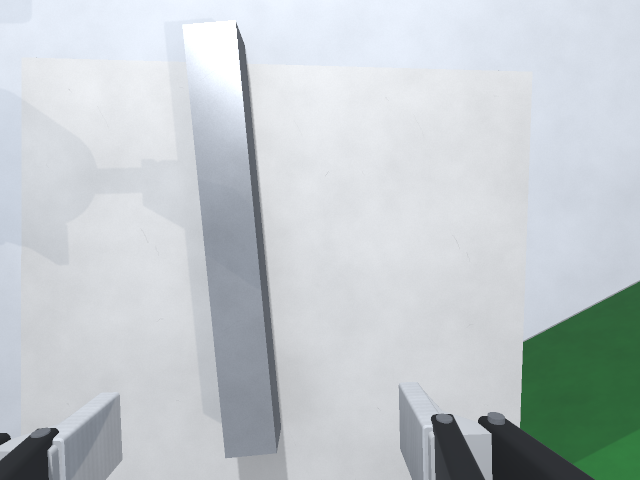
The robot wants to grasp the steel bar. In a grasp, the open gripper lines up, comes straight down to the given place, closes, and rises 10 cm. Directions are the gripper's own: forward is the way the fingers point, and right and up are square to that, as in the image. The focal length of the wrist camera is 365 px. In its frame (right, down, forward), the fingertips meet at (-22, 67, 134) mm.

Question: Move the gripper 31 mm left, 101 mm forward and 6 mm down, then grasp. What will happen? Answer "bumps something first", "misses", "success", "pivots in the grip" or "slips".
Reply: pivots in the grip

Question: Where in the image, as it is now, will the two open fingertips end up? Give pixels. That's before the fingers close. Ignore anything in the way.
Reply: (156, 353) and (315, 348)

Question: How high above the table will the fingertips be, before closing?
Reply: 18 mm

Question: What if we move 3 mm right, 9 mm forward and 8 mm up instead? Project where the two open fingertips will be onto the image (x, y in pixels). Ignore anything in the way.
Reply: (141, 393) and (401, 385)

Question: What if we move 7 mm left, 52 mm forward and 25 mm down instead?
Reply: (164, 420) and (363, 413)

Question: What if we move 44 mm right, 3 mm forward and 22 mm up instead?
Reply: (241, 360) and (511, 351)

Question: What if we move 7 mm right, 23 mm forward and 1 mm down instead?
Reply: (166, 398) and (402, 390)
